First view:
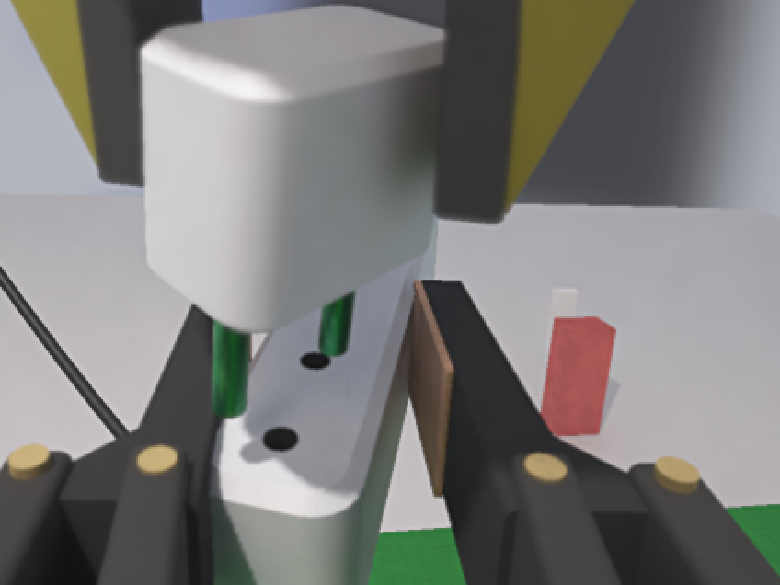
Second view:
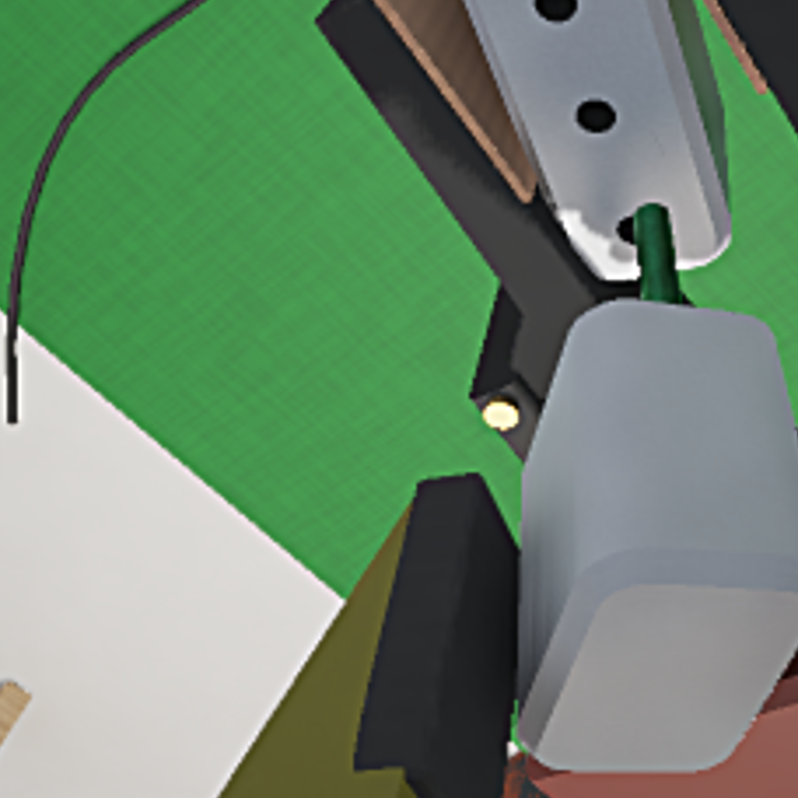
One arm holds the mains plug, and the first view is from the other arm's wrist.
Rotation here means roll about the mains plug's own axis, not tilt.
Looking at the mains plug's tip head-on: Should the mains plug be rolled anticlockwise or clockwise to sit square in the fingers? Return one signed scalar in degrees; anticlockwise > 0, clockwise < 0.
-29
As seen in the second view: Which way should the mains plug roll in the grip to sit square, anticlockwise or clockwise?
anticlockwise
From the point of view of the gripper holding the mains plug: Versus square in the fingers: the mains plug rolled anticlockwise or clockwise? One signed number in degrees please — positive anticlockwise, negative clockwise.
-29
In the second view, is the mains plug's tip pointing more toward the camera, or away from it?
away
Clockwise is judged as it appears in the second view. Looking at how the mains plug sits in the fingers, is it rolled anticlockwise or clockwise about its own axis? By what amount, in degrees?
clockwise, 29°
